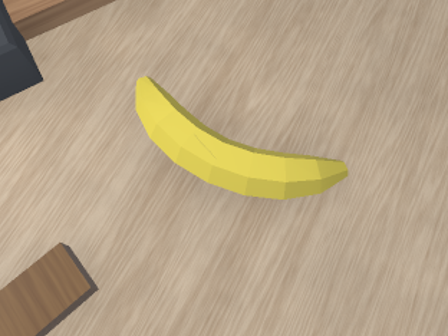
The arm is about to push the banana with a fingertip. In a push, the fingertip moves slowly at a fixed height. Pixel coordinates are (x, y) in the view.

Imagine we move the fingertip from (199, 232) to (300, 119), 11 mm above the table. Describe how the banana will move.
It slides, and turns counterclockwise by about 45° (seen from above).
